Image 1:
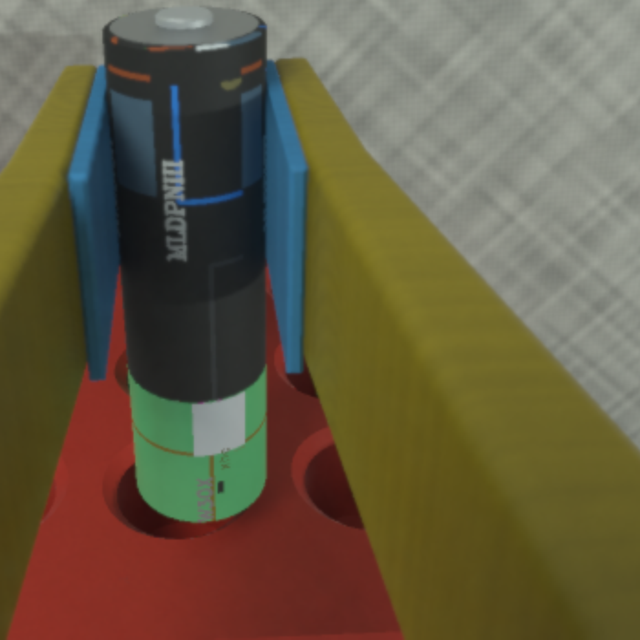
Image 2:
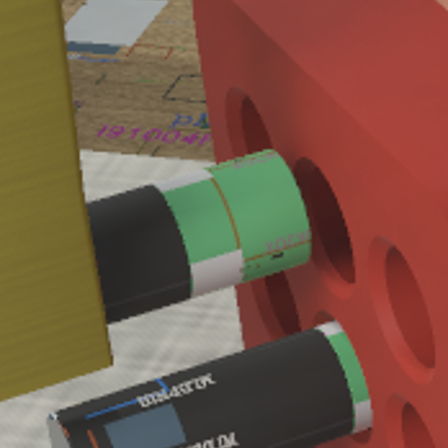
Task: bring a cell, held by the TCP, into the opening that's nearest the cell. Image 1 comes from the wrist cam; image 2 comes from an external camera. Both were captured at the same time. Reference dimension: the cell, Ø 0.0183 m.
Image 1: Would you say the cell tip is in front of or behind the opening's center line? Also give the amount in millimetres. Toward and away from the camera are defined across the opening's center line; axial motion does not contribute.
in front, 4 mm

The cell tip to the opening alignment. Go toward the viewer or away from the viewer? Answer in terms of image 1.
away

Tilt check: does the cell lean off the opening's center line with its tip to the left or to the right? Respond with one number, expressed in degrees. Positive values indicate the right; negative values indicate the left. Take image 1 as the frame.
0
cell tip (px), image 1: [201, 475]
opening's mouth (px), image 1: [180, 479]
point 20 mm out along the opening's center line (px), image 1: [174, 368]
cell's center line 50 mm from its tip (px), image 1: [188, 149]
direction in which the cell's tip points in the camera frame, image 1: [0.03, 0.90, 0.43]
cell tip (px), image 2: [288, 206]
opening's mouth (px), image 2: [323, 228]
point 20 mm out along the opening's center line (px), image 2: [204, 265]
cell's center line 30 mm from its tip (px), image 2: [106, 261]
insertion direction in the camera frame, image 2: [0.87, -0.33, 0.35]
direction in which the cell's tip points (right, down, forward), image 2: [0.87, -0.33, 0.35]
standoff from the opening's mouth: 4 mm
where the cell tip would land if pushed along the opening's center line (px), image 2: [312, 198]
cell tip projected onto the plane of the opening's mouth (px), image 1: [202, 497]
